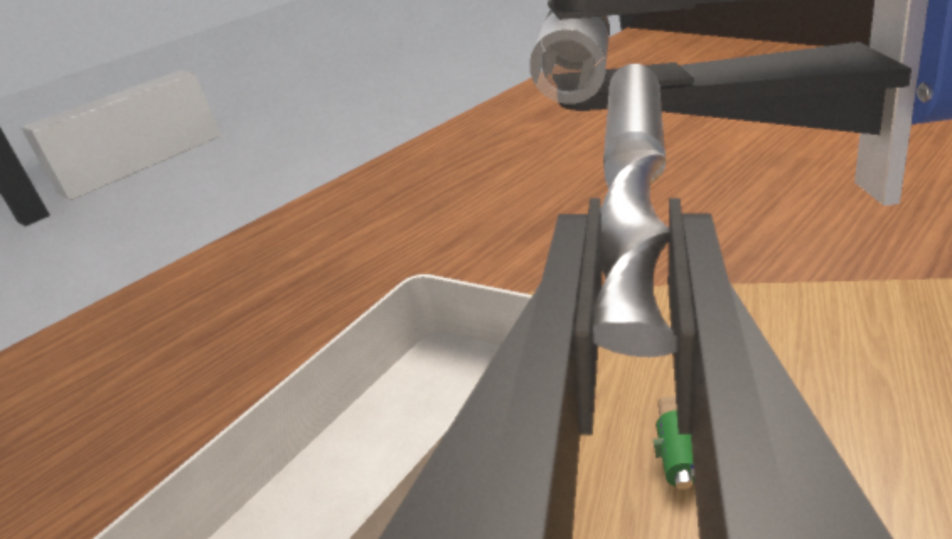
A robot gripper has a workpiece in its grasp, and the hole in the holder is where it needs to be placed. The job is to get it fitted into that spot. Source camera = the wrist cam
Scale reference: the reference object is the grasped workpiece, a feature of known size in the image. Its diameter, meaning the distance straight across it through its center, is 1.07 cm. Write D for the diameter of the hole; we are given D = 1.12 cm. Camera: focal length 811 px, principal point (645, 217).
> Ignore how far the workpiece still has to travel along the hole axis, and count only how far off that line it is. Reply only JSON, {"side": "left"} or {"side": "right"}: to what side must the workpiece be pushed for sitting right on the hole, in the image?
{"side": "left"}

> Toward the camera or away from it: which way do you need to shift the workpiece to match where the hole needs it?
Toward
